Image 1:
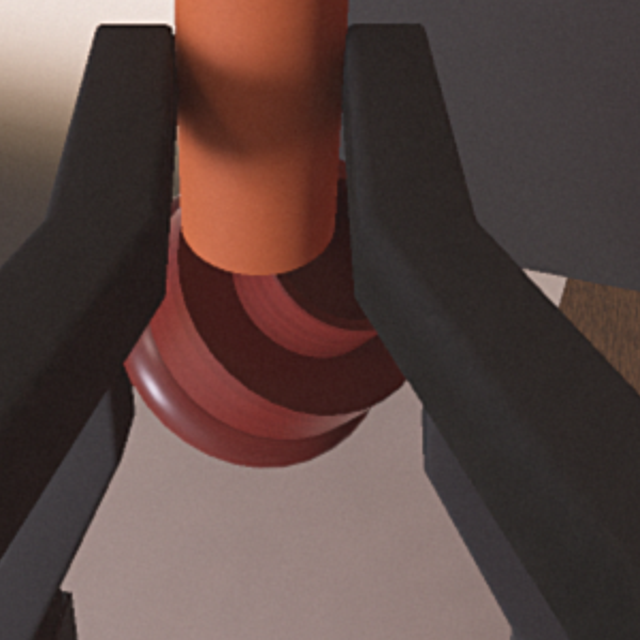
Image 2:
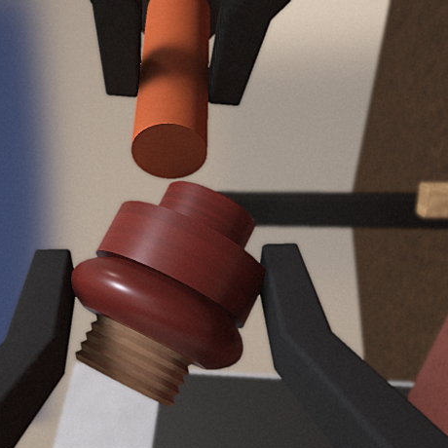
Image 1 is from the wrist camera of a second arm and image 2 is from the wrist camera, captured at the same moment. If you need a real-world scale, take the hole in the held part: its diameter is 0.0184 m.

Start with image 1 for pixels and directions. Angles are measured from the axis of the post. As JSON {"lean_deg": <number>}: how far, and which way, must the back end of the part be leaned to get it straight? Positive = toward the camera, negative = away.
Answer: {"lean_deg": 22}

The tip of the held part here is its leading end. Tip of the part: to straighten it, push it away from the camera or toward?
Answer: Away

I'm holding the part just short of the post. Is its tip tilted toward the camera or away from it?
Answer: Toward the camera.

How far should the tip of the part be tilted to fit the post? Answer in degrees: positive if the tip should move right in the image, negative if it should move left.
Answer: -24°

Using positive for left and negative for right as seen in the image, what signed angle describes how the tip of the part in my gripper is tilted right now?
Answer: -24°

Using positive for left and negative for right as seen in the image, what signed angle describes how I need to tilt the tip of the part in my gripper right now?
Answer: 24°

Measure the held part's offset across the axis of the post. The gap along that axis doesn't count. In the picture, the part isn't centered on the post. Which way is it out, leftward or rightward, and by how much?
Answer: Rightward, 10.2 mm

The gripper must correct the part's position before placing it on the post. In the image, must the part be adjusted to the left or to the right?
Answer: To the left

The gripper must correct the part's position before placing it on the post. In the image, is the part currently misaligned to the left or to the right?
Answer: To the right

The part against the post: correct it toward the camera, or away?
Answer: toward the camera

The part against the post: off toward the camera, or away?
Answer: away
